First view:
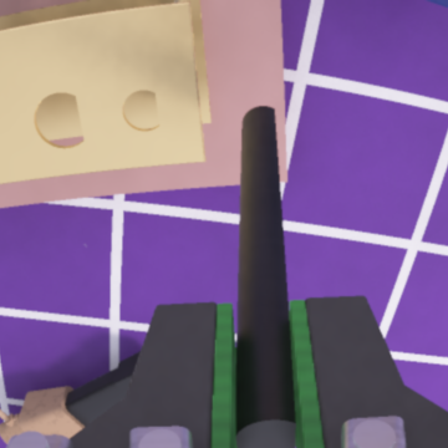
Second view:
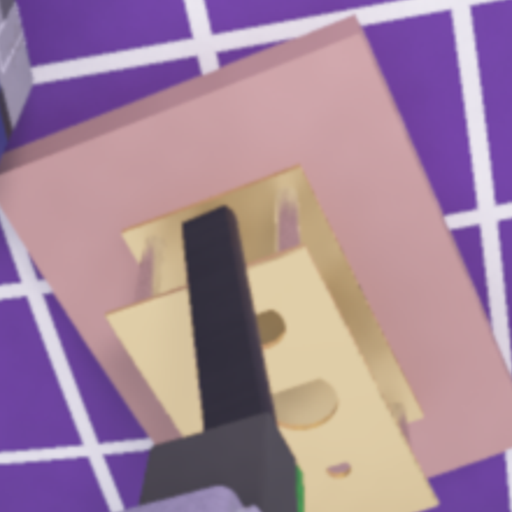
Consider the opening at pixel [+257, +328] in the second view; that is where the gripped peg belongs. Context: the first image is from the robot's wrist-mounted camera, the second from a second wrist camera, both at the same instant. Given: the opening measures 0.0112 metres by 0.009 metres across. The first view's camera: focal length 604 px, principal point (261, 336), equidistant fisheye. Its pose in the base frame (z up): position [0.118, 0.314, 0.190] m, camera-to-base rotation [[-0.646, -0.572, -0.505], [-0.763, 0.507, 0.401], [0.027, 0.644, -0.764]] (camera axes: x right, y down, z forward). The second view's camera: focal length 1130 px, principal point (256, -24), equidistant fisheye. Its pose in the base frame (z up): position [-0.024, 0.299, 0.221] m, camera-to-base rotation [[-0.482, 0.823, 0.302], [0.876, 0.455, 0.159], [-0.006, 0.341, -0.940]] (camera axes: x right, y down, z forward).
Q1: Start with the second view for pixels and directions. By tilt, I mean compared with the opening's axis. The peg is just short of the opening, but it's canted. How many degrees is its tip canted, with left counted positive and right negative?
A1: +6.7°

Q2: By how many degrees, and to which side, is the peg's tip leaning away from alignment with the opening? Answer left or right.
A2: 6.7 degrees, left

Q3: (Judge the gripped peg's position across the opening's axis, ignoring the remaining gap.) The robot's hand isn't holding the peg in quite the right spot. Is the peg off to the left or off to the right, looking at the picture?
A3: It's off to the left.

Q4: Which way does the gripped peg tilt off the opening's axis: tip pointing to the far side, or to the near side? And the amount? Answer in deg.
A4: 2.0 degrees to the far side

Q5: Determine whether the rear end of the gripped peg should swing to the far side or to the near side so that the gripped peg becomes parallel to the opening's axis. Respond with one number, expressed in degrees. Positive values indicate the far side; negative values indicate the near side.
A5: +2.0

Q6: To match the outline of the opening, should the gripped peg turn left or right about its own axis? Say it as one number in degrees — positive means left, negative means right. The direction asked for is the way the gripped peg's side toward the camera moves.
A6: +1.0

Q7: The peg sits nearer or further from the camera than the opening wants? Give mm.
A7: Nearer, 28.2 mm.

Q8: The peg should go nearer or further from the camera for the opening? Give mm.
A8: Further, 28.2 mm.
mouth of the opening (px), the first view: (144, 110)
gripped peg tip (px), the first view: (263, 124)
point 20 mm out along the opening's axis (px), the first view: (131, 139)
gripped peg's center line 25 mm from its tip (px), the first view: (264, 178)
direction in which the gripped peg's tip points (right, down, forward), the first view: [-0.01, -0.73, 0.68]
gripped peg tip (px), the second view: (209, 226)
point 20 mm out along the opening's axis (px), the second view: (257, 394)
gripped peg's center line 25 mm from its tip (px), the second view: (221, 305)
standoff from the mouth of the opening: 6.9 mm
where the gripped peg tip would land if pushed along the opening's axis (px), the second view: (211, 206)
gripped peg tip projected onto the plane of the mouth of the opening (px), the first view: (262, 115)
